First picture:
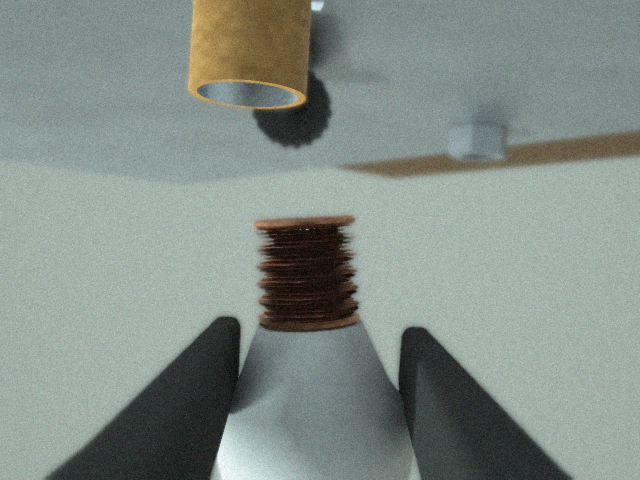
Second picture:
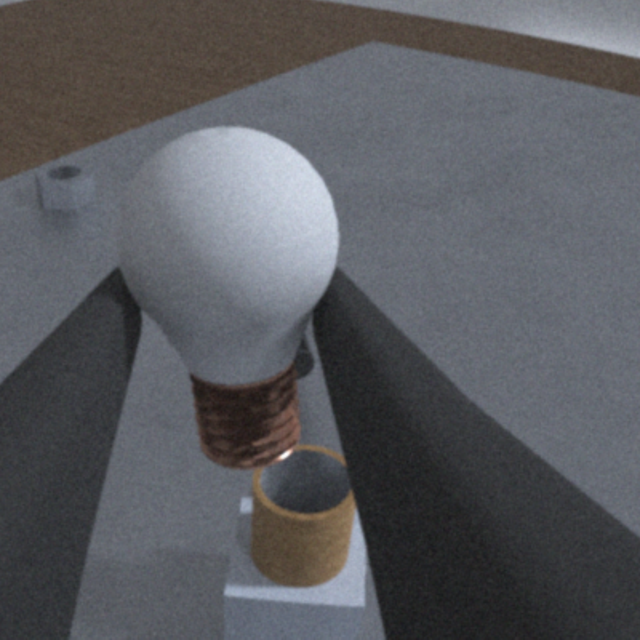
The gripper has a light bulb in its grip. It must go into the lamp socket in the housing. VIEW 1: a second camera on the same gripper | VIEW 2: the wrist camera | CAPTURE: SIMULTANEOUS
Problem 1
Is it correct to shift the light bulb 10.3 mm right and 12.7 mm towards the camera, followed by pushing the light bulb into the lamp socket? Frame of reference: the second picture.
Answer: No. That move goes the wrong way. Swing the light bulb's rear end 6.5 degrees right and 4.6 degrees towards the camera, pivoting on its leading end. Move the light bulb 10.3 mm right and 12.7 mm away from the camera. Then slide it straight in.
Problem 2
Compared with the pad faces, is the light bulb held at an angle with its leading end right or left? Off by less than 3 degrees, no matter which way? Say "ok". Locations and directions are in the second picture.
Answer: Right
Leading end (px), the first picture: [304, 217]
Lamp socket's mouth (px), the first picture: [247, 95]
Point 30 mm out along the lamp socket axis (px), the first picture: [237, 264]
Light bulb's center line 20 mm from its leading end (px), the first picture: [310, 341]
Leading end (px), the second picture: [250, 440]
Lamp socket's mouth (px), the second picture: [306, 480]
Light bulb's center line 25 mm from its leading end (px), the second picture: [235, 308]
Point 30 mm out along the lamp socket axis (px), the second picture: [316, 359]
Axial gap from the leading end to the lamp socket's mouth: 22.0 mm
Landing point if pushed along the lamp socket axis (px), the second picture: [248, 526]
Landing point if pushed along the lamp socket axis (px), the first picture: [312, 81]
